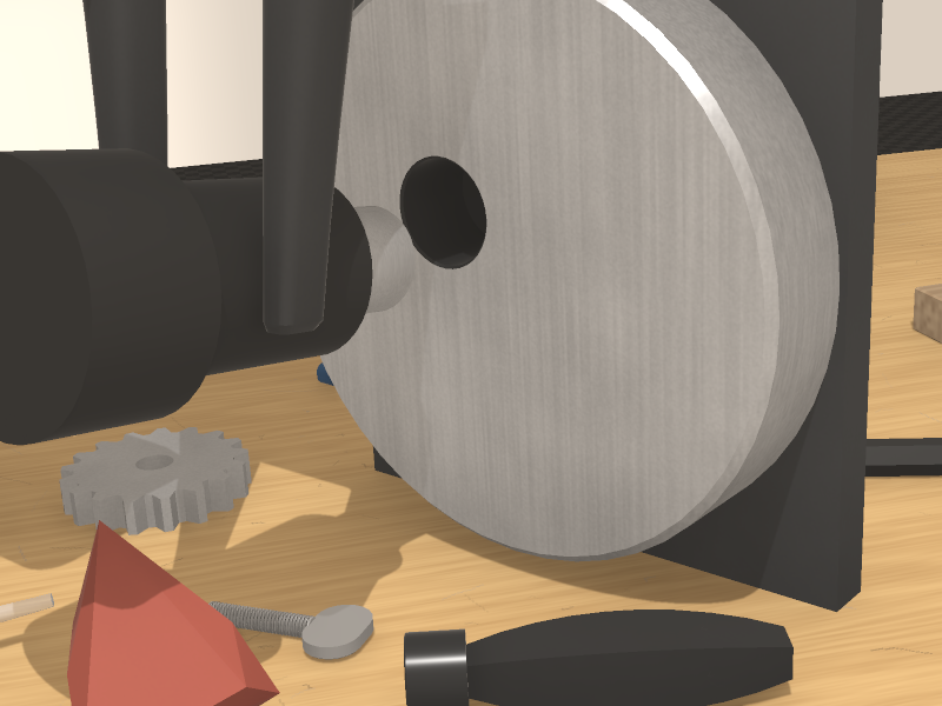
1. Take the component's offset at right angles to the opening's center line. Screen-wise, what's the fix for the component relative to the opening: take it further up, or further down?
Take it further up on the screen.

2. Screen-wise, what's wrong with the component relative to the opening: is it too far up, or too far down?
It's too far down on the screen.

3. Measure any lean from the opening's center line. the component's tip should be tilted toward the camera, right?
yes

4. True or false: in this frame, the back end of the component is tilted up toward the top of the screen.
True

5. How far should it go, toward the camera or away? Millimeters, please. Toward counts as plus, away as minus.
+3 mm

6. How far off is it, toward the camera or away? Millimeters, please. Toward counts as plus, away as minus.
-3 mm
